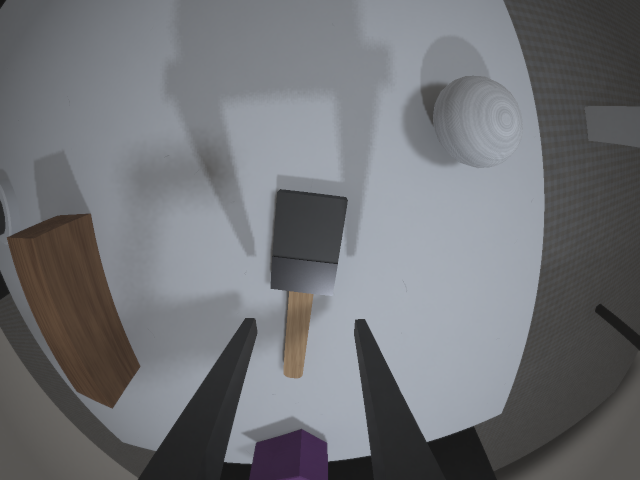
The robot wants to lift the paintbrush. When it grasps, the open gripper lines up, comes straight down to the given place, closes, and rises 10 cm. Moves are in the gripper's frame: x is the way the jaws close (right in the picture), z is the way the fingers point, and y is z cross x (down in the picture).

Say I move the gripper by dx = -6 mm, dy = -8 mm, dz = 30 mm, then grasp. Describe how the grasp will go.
The fingers miss it, and close on air.

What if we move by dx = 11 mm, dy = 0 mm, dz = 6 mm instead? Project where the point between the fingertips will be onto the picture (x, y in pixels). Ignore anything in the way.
(322, 321)
